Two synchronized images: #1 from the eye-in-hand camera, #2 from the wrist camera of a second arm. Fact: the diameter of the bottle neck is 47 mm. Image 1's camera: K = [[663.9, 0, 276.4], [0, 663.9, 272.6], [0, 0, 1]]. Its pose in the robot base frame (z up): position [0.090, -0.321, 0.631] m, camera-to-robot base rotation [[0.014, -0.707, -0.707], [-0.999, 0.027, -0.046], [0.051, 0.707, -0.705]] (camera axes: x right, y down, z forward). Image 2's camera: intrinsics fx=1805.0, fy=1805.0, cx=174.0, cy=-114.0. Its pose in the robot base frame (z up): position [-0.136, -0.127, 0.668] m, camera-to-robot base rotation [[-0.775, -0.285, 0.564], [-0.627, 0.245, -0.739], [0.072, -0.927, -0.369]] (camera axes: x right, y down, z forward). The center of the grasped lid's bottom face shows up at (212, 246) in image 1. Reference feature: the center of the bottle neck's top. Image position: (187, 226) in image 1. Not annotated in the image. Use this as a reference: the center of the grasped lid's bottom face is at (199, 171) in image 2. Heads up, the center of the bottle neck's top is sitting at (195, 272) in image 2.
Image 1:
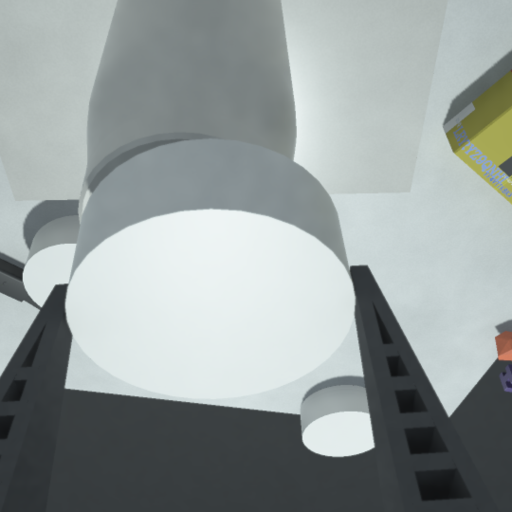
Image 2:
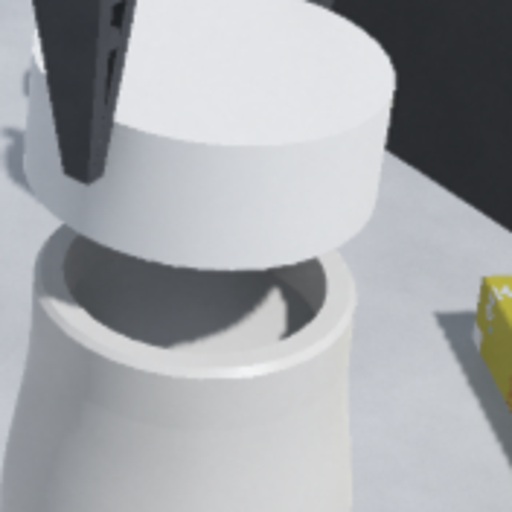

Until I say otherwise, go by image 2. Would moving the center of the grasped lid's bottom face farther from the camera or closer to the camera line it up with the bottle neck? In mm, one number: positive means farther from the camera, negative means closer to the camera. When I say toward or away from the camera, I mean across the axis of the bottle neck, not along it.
-8
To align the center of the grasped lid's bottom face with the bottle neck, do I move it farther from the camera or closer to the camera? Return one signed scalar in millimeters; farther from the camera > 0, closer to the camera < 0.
-8
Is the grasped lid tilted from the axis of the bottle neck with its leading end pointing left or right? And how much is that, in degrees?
Left, 1°
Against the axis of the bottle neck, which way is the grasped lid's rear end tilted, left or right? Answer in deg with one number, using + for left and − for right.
-1
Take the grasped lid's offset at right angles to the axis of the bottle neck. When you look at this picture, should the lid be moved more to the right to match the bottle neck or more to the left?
right
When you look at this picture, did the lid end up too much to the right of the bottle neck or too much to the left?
left
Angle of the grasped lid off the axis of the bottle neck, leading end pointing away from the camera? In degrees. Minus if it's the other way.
-1
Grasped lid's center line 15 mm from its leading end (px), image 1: (213, 301)
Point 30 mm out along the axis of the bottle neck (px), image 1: (180, 331)
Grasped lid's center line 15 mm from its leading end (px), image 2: (210, 80)
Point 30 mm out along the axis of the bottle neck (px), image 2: (211, 89)
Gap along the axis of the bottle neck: 12 mm
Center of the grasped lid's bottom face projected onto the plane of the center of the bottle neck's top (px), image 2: (193, 242)
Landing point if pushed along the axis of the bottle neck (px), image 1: (213, 207)
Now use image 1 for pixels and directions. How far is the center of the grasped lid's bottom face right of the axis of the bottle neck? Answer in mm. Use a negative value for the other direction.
5
